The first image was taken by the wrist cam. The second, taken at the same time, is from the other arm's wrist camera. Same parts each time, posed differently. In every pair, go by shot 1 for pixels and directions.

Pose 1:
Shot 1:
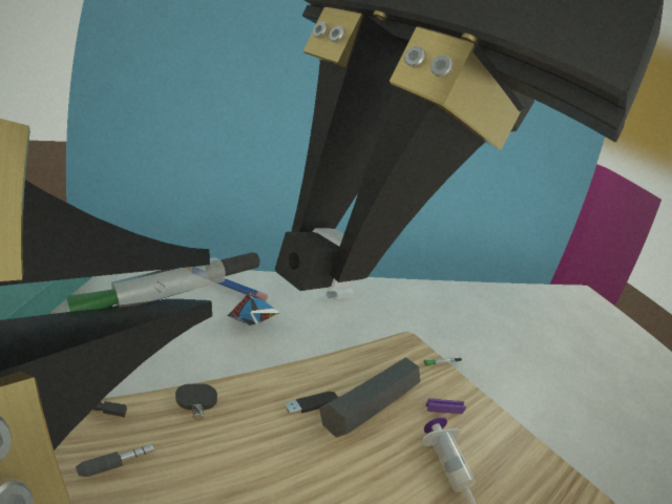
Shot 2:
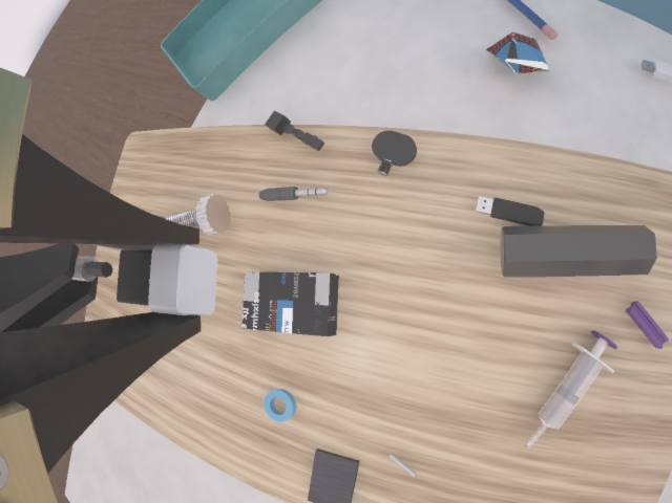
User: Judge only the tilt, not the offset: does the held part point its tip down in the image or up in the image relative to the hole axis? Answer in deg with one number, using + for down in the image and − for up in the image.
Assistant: -10
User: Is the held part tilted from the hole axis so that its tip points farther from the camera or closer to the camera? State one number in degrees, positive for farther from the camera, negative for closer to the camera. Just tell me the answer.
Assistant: -7
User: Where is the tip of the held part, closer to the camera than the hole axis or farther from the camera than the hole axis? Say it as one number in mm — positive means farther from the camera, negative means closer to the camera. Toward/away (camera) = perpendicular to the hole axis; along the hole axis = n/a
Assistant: 1.8
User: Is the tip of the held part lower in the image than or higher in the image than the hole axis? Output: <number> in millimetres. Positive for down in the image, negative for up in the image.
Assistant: -1.0
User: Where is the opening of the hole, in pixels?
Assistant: (293, 260)
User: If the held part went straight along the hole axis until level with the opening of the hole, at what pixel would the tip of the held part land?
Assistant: (289, 258)
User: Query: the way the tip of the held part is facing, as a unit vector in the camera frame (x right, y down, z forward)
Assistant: [0.72, -0.20, 0.66]
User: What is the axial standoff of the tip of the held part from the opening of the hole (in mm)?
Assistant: 13.7

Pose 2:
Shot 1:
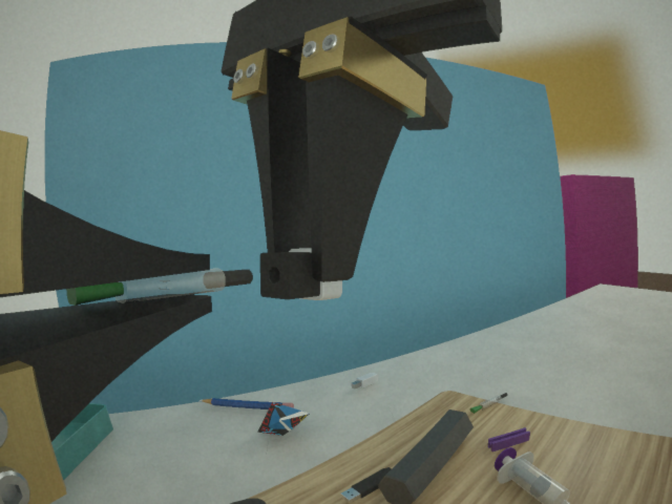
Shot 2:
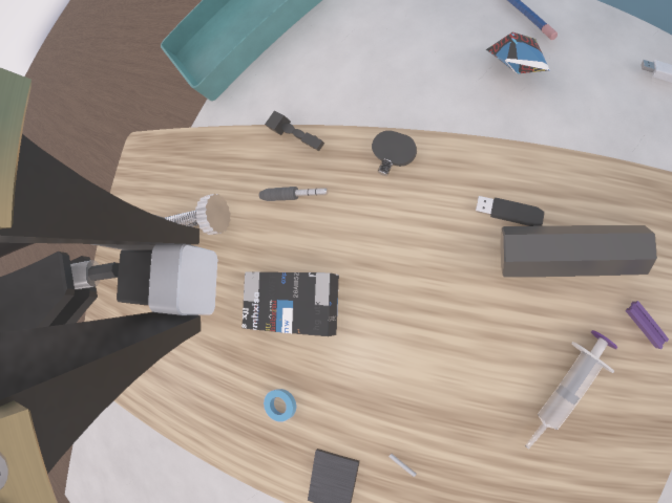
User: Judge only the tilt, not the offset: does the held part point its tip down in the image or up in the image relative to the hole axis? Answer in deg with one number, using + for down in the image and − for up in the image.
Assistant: -2
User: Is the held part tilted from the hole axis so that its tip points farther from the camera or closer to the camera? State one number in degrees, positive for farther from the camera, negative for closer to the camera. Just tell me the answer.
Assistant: 7
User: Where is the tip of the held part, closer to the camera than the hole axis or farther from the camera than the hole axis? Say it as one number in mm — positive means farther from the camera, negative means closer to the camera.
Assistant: 2.2
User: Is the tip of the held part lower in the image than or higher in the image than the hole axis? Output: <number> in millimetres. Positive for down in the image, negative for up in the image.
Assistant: -0.1
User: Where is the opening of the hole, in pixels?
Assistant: (274, 275)
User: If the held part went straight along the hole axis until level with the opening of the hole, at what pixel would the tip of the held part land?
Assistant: (269, 275)
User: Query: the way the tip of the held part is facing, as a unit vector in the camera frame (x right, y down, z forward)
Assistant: [0.55, -0.02, 0.83]
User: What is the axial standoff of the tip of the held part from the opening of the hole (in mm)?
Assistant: 8.8

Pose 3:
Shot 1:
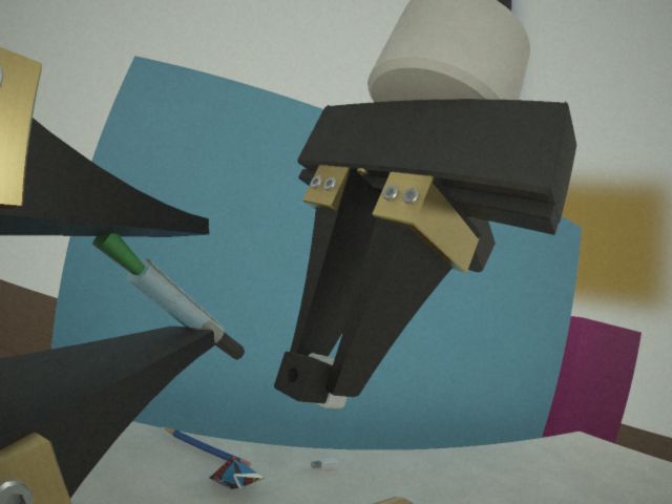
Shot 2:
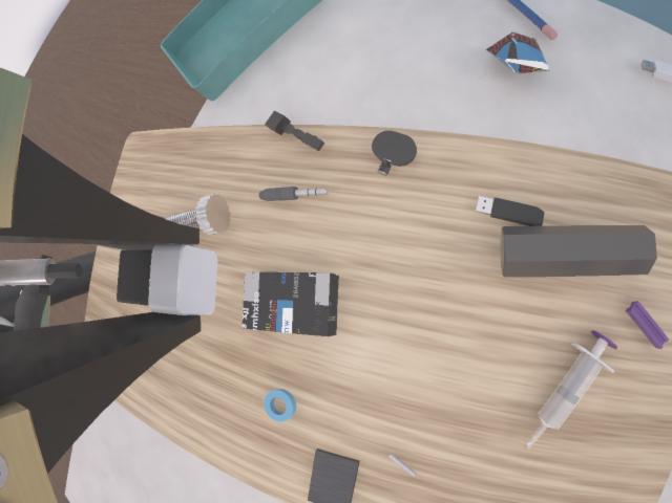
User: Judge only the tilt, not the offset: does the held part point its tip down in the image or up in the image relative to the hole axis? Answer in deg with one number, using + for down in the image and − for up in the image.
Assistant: 18
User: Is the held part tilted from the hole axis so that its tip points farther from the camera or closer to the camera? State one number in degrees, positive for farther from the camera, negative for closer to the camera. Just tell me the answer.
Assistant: 9
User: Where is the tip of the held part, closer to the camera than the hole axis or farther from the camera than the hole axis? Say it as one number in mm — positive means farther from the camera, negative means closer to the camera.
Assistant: 0.4
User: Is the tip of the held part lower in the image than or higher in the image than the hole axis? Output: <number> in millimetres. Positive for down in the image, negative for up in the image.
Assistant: -3.9
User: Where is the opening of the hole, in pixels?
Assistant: (292, 375)
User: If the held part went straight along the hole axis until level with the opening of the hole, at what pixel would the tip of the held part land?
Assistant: (293, 364)
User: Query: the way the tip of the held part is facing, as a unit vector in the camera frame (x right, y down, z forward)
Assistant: [0.41, 0.63, 0.66]
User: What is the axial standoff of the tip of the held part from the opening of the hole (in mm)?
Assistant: 24.6
